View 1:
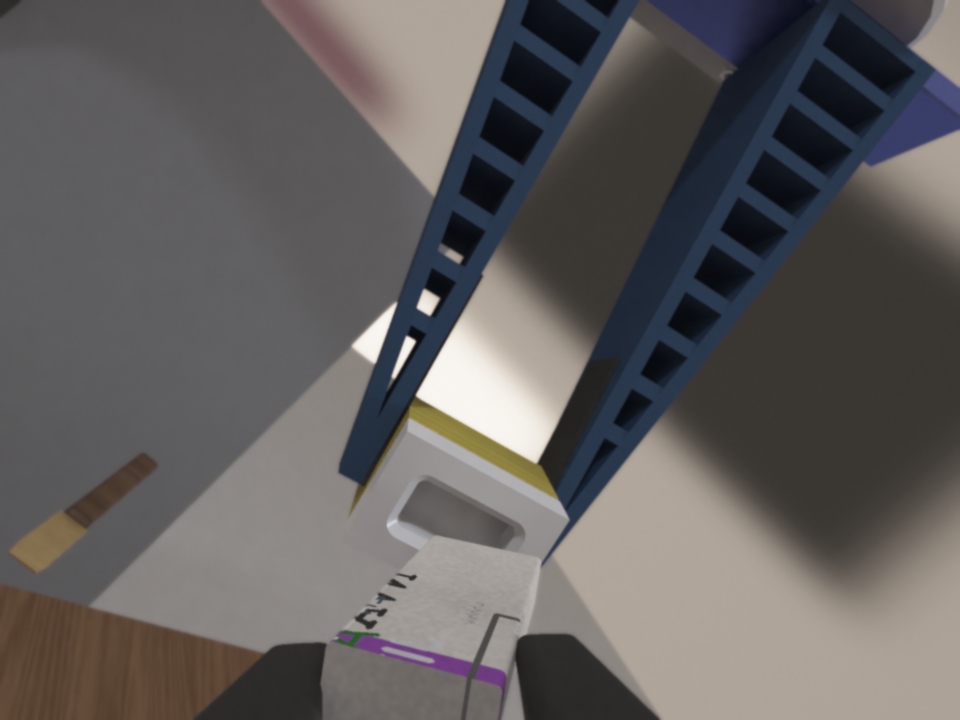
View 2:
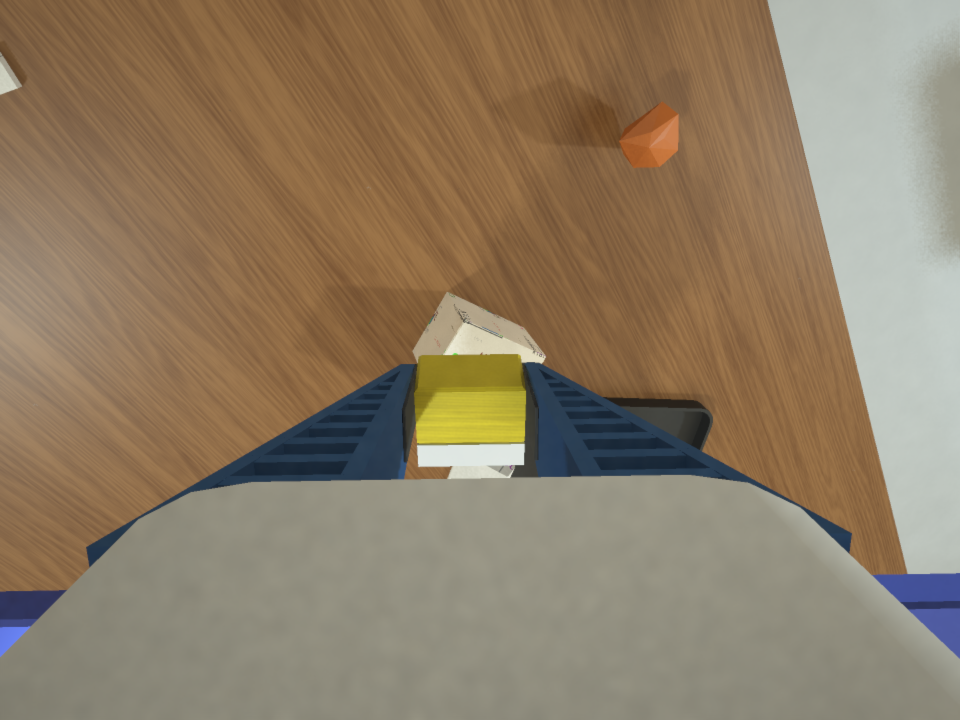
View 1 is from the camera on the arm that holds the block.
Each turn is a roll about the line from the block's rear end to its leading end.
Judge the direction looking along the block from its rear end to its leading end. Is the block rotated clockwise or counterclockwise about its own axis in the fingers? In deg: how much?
Clockwise, 10°
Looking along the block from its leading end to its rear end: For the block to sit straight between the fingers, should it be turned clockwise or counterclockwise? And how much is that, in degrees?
Clockwise, 10°
